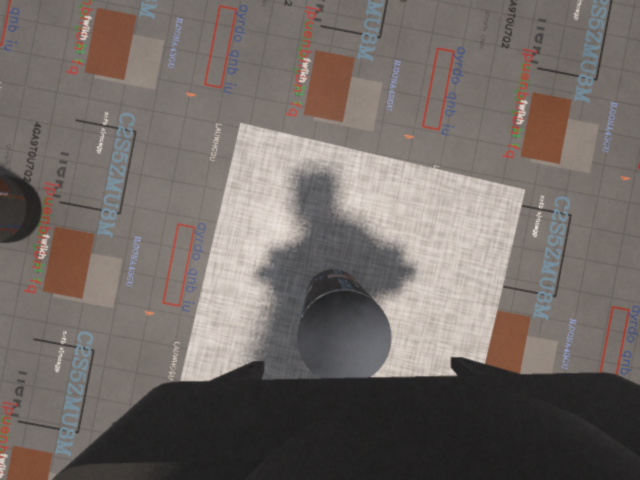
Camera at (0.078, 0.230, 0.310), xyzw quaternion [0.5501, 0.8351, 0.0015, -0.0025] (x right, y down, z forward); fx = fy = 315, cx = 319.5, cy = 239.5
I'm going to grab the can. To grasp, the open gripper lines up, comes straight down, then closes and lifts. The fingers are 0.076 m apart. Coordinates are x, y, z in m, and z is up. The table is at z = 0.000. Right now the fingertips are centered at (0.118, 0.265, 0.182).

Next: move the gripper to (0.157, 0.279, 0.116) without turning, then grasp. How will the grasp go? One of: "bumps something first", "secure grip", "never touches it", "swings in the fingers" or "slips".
never touches it
